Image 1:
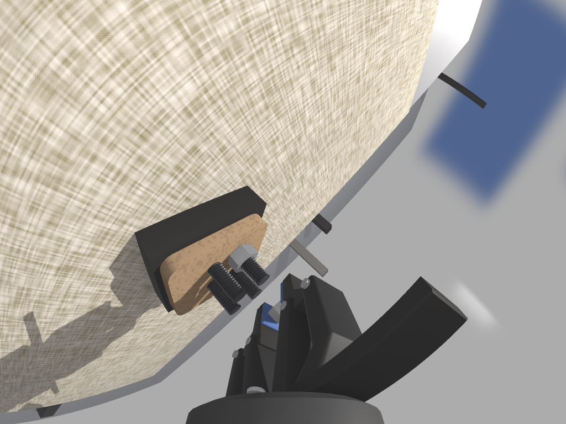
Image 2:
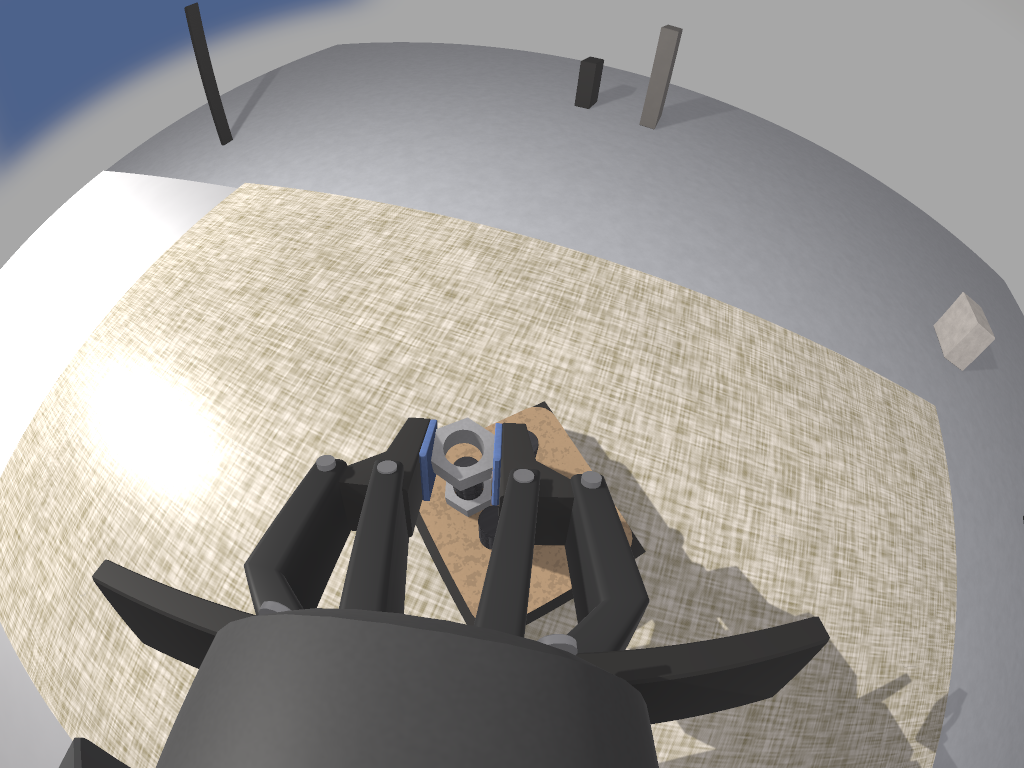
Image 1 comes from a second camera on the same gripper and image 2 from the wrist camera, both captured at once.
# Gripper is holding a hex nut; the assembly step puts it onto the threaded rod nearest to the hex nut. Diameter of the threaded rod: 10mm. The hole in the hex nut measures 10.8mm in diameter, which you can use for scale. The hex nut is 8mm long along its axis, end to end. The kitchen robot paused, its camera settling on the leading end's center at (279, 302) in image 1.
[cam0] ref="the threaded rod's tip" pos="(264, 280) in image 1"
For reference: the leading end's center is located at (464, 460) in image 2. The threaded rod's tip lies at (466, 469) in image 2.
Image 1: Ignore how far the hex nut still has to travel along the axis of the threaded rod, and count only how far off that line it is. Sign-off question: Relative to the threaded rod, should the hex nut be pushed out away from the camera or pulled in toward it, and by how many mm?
Out away from the camera, 2.9 mm

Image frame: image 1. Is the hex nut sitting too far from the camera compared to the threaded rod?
No

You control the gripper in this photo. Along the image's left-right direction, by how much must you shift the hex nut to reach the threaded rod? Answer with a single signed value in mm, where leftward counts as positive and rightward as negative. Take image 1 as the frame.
-2.0 mm

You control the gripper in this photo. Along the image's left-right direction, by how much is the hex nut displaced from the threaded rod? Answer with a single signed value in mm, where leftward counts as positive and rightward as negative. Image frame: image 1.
+2.0 mm

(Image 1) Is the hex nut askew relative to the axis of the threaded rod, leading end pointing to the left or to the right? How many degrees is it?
Right, 2 degrees

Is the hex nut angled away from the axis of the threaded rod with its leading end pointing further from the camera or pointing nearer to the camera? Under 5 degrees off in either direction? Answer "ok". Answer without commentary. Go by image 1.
ok
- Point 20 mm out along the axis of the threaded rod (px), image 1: (287, 305)
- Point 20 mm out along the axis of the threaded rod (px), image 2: (463, 443)
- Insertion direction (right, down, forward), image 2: [-0.06, 0.55, 0.83]
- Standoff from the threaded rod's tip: 16.0 mm
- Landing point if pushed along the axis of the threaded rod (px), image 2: (466, 480)
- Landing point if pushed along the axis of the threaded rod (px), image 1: (260, 282)

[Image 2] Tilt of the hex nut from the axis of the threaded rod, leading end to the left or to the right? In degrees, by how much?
Left, 2 degrees

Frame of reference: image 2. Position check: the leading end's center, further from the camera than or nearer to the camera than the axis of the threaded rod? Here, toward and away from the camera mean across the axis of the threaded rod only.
Nearer

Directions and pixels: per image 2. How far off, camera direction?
3.5 mm too close to the camera.
